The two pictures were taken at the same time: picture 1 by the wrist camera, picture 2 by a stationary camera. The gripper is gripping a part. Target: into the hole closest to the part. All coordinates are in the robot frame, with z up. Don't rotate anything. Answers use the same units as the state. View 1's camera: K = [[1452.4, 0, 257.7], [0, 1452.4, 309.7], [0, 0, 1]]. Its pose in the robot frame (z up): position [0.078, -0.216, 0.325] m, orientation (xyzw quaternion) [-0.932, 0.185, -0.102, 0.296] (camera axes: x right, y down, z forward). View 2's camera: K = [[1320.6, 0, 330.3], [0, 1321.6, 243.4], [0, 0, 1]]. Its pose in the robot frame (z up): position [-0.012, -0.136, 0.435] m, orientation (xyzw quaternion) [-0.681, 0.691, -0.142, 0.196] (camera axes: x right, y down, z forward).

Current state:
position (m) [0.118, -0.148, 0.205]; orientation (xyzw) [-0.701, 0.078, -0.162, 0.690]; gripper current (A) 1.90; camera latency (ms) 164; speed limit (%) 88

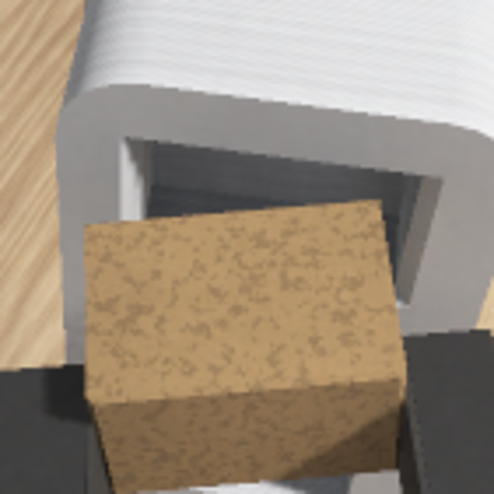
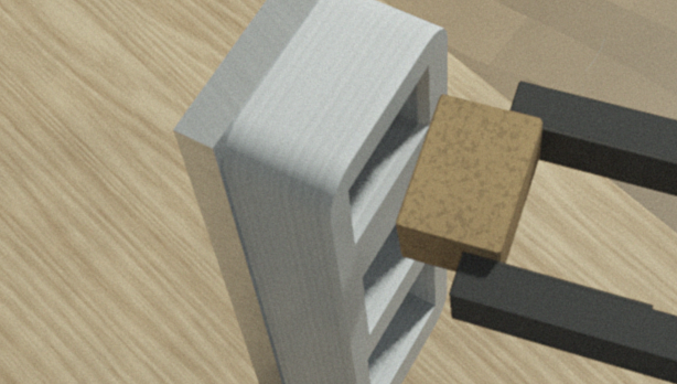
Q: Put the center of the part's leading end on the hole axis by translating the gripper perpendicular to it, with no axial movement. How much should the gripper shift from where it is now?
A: [0.003, -0.002, -0.003]

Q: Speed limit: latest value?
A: 88%
